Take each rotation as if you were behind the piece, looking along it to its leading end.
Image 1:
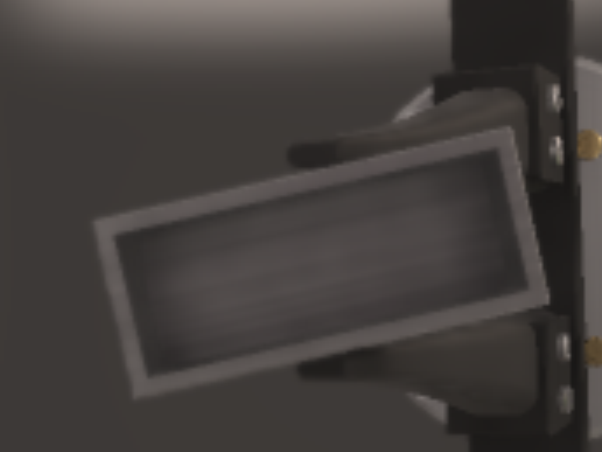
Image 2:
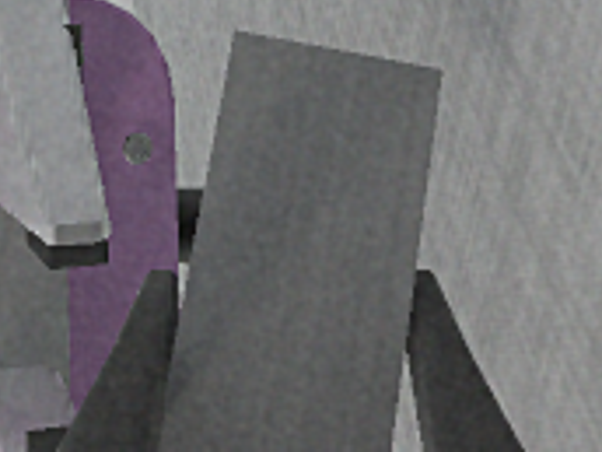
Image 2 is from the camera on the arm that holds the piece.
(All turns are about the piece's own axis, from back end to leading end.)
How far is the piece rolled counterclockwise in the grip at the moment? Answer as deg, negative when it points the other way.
-10
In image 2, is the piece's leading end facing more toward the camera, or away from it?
away
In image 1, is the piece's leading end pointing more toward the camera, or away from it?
toward
